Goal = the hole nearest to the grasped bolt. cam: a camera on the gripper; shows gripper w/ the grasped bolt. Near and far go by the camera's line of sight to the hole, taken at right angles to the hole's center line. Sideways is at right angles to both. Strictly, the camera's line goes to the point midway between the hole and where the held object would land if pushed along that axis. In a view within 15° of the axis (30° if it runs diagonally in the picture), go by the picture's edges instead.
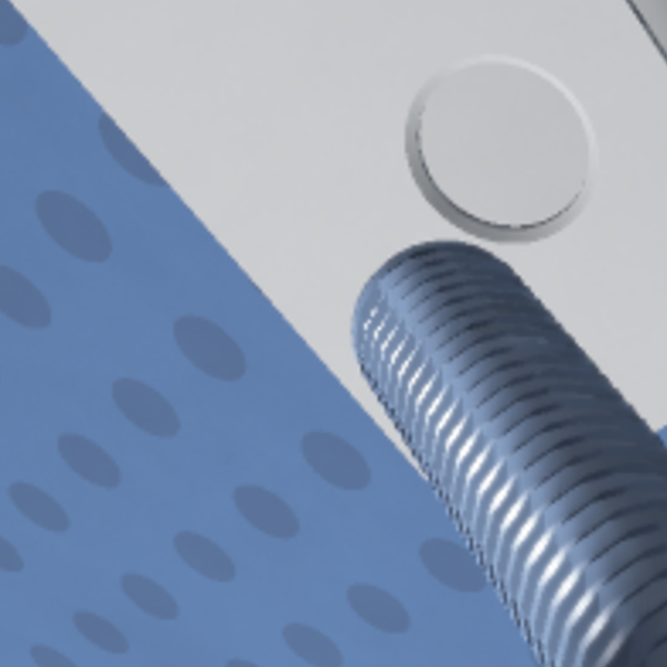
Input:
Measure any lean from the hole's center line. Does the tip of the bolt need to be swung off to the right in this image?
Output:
Yes.
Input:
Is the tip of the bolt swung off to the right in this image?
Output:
No.
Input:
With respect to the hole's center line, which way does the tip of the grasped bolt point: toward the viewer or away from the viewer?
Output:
Away
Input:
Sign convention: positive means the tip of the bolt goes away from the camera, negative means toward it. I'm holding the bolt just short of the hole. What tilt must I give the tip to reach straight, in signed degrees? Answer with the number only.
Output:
-15.6
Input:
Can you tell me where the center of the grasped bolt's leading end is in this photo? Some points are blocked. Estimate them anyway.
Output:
(440, 326)
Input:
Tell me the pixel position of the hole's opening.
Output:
(501, 152)
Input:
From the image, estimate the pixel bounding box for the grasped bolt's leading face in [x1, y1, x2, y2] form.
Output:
[355, 243, 521, 404]
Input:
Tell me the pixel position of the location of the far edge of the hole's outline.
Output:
(472, 225)
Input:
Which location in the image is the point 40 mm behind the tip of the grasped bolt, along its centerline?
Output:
(603, 548)
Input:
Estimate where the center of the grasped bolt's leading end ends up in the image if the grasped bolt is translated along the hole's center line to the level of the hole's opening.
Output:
(507, 157)
